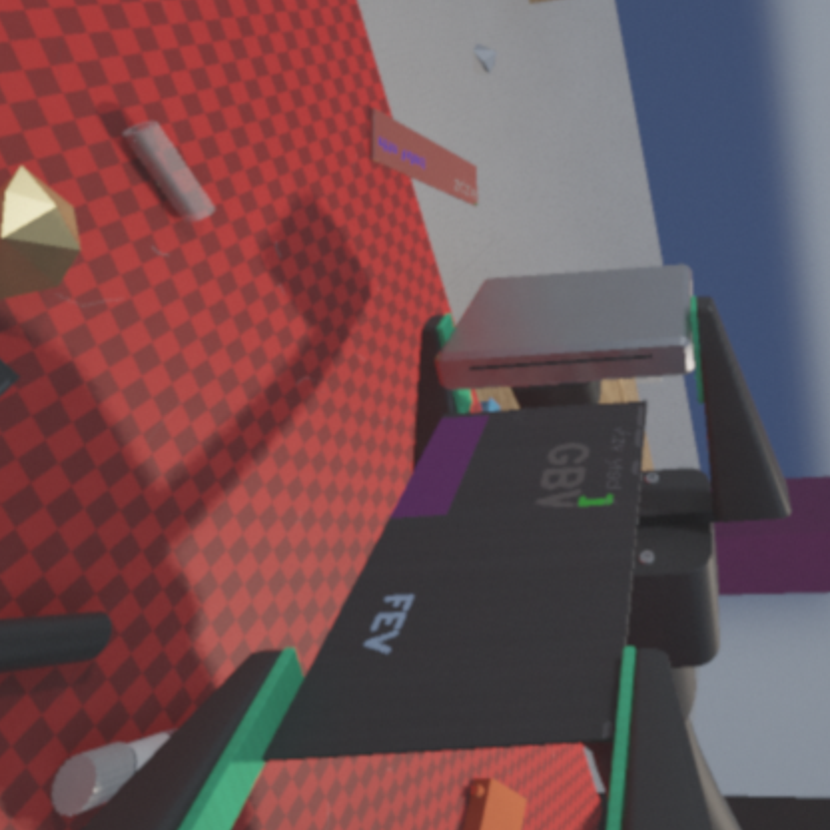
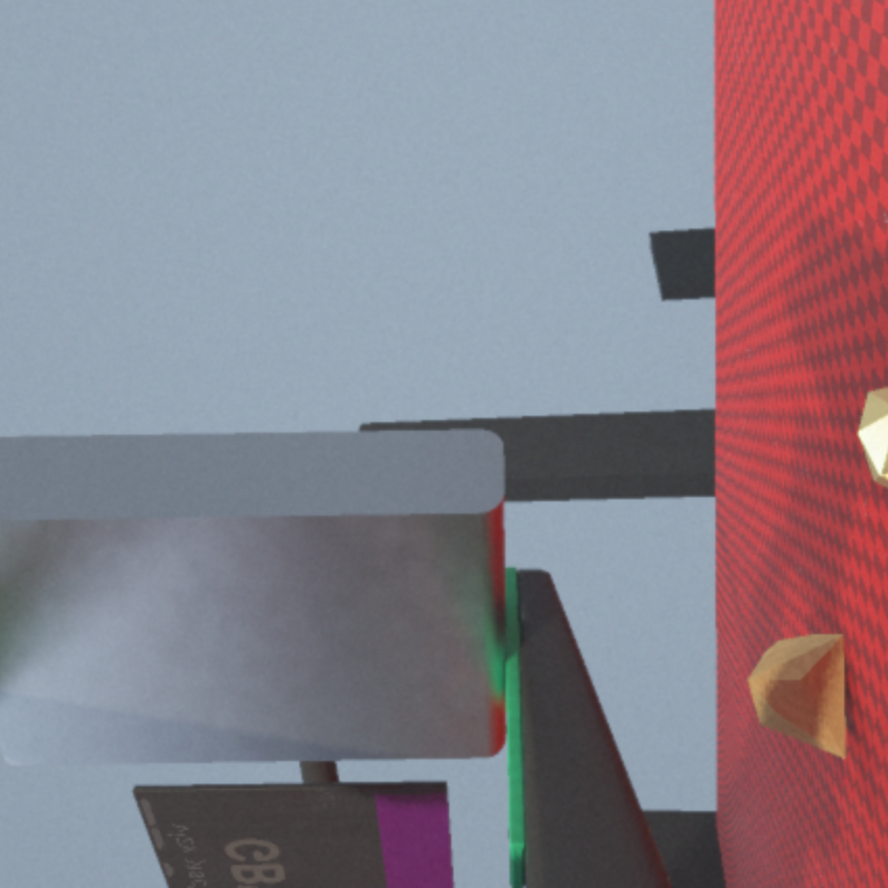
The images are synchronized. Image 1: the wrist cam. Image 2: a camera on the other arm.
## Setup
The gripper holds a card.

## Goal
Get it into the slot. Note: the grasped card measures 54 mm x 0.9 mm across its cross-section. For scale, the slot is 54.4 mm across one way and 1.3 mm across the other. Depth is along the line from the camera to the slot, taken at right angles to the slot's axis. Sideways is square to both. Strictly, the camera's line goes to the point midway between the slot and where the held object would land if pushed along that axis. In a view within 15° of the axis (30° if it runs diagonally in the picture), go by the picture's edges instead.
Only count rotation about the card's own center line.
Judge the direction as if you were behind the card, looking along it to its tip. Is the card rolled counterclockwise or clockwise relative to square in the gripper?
Counterclockwise

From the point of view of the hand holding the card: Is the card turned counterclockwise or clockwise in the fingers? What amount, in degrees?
5 degrees counterclockwise

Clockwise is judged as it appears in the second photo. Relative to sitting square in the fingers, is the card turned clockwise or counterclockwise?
Clockwise

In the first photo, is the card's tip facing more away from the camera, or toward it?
Away
